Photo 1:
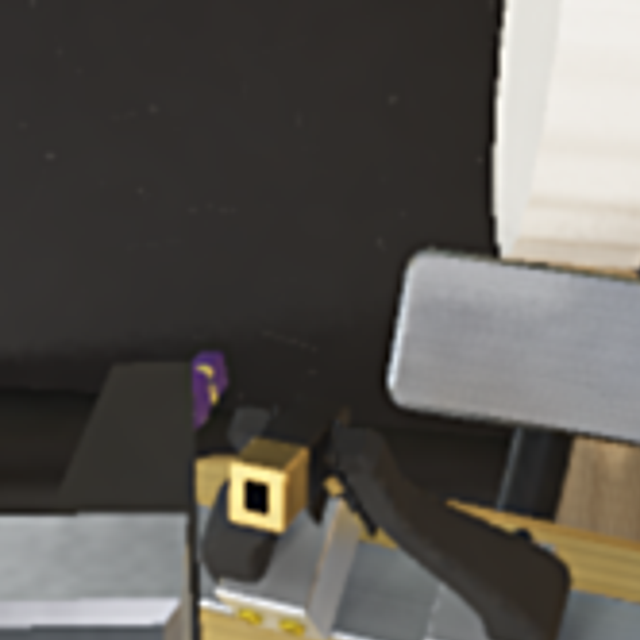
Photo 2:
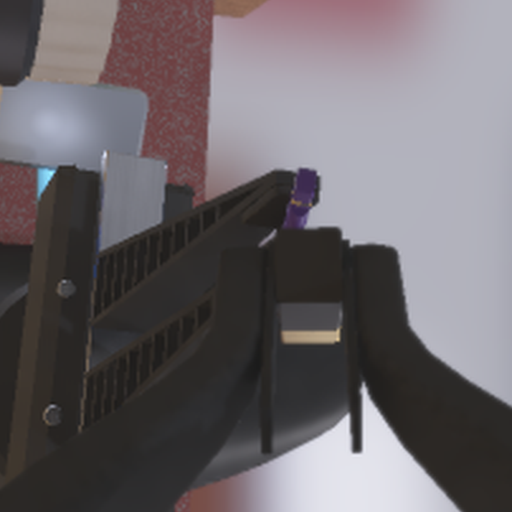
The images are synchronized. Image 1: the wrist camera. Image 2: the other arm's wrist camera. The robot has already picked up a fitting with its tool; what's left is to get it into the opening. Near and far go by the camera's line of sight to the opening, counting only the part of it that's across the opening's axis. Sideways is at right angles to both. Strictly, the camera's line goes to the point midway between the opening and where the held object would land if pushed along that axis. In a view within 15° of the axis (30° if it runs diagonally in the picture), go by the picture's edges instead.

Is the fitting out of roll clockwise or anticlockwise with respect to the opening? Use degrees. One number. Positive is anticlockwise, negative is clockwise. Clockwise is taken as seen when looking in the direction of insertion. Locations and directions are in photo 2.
9
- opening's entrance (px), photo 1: (256, 497)
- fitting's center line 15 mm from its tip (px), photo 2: (298, 211)
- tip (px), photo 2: (306, 180)
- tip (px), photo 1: (213, 369)
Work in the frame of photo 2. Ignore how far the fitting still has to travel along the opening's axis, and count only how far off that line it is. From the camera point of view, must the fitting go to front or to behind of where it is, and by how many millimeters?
To front, 24.3 mm
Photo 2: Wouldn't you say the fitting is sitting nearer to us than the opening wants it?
No
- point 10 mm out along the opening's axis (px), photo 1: (225, 529)
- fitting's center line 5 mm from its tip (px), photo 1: (199, 386)
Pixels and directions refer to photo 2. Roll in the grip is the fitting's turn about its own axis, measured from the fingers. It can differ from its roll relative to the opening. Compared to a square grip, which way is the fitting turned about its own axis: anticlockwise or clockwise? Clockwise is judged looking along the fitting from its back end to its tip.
anticlockwise
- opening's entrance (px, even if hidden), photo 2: (309, 309)
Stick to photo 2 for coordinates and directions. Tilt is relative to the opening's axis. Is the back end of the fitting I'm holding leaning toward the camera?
Yes.
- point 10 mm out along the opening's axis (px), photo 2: (310, 324)
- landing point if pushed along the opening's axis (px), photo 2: (305, 147)
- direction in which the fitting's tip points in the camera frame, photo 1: [0.32, -0.43, 0.85]
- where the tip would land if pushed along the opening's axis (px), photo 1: (262, 327)
